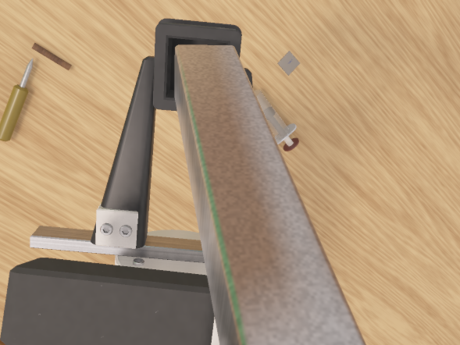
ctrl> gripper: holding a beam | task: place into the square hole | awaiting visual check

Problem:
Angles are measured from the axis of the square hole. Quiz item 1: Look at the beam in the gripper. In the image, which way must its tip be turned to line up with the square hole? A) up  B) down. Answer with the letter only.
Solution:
B
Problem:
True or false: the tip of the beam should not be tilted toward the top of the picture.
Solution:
True
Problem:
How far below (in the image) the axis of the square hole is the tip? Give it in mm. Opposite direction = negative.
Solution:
-1
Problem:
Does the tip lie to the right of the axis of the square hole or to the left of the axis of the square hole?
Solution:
Right
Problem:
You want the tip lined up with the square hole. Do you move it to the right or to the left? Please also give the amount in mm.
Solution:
Left, 3 mm
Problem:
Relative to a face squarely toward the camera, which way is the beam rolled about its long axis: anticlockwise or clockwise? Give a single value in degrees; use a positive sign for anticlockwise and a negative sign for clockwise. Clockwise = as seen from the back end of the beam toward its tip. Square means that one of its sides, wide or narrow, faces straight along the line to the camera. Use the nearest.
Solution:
-18.0
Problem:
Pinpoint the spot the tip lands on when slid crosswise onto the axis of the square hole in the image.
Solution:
(195, 74)
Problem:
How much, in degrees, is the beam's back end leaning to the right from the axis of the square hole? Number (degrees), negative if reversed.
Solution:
+8.1
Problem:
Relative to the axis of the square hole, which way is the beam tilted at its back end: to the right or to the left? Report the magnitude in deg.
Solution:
Right, 8.1°
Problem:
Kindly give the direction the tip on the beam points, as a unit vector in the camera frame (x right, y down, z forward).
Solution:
[-0.19, -0.65, 0.74]
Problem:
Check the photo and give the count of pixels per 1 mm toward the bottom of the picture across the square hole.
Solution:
2.8
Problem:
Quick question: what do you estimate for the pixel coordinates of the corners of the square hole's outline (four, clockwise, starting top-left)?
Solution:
(168, 37), (228, 43), (223, 102), (165, 97)
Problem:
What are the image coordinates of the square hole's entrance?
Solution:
(196, 71)
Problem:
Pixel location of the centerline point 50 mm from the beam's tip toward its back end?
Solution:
(230, 162)
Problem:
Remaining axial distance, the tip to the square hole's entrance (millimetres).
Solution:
Unclear from nearly end-on: about 2 to 21 mm. A side view would settle it.
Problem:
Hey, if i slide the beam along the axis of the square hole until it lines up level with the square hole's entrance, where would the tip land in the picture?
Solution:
(204, 69)
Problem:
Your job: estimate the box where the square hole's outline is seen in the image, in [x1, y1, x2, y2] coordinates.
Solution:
[165, 37, 228, 102]
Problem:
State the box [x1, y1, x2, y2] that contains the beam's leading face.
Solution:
[174, 44, 235, 99]
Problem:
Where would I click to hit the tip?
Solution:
(204, 73)
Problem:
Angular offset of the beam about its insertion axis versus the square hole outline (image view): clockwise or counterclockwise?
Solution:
counterclockwise
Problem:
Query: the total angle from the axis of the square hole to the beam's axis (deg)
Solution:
22.2°
